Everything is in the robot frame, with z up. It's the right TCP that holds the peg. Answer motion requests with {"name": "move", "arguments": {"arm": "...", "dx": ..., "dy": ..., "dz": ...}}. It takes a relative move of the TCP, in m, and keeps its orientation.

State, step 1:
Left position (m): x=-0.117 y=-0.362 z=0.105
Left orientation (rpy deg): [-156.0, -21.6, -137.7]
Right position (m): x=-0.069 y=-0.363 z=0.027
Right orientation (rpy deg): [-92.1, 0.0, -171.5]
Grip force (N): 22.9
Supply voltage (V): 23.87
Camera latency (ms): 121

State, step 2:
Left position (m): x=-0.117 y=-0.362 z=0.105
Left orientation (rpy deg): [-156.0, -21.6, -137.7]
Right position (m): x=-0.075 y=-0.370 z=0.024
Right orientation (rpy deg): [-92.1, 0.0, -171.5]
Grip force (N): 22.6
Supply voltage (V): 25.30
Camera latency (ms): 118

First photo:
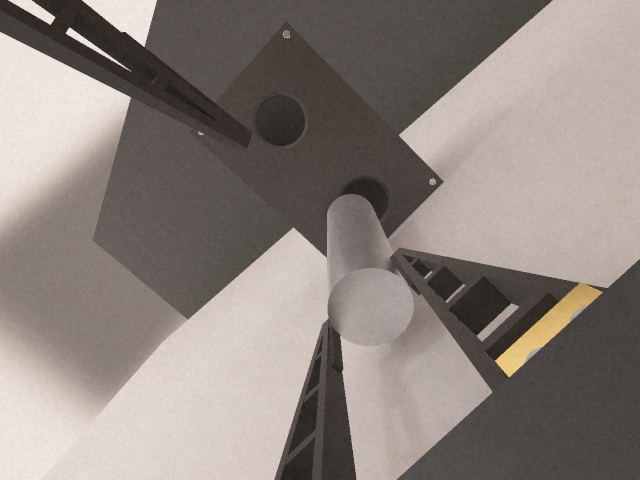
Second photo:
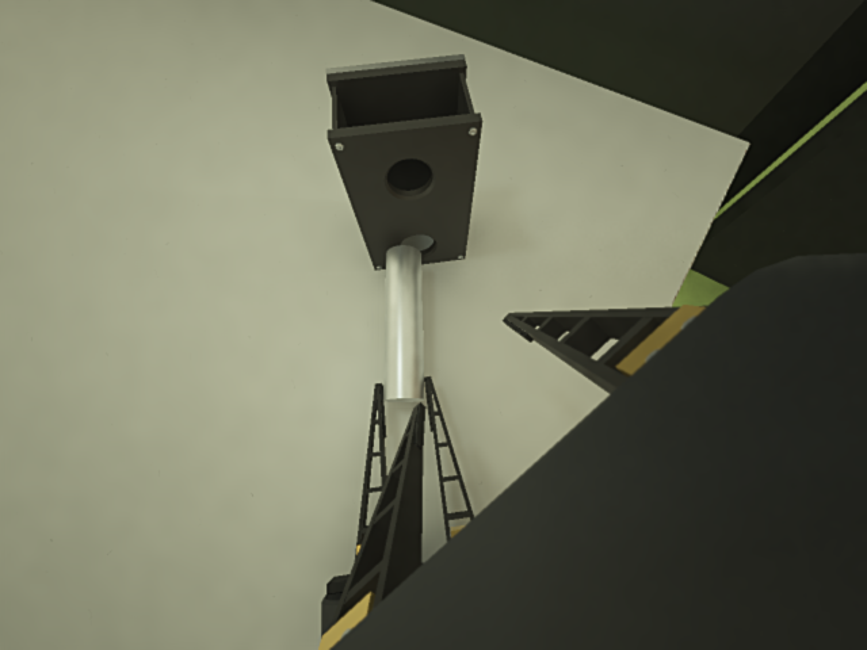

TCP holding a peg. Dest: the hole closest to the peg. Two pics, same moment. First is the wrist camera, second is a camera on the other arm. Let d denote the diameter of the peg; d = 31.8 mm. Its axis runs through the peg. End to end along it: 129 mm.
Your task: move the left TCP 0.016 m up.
{"name": "move", "arguments": {"arm": "left", "dx": 0.000, "dy": 0.000, "dz": 0.016}}
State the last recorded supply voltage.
25.30 V
